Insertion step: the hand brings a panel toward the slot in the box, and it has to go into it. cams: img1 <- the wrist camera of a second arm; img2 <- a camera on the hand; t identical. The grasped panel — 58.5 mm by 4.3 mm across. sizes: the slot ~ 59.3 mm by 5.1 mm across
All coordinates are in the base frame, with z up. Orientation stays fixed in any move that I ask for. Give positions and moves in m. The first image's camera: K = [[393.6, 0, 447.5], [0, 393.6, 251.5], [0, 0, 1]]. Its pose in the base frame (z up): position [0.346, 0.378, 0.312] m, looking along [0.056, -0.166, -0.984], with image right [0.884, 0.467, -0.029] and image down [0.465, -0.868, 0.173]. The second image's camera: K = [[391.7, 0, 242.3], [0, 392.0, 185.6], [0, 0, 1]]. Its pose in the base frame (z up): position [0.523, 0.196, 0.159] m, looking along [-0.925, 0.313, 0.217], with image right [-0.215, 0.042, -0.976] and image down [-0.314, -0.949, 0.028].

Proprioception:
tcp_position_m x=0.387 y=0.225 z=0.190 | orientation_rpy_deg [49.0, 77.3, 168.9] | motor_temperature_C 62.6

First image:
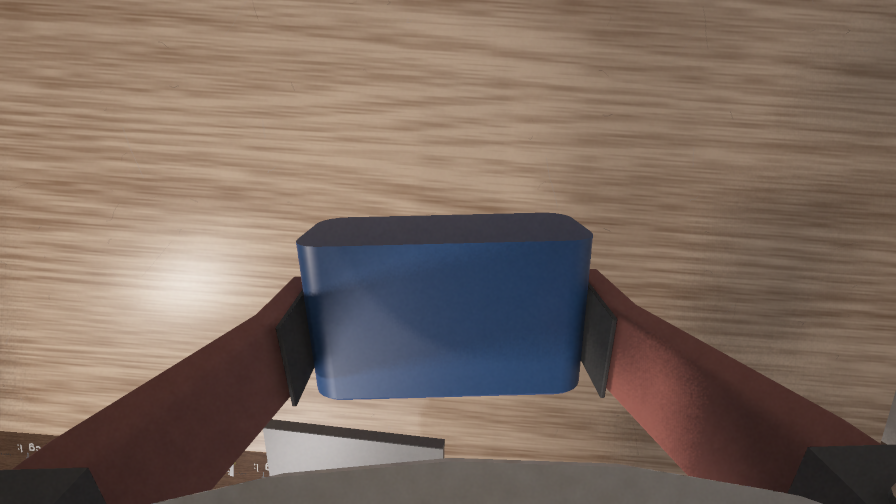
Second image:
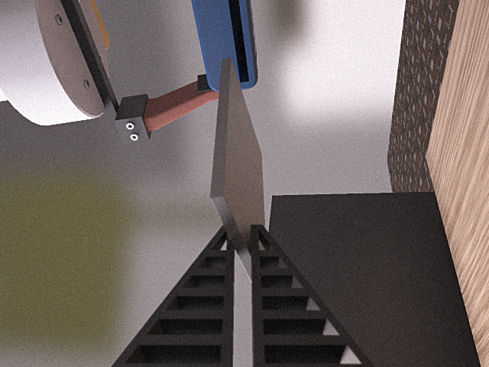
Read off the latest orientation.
[49.0, 77.3, 168.9]
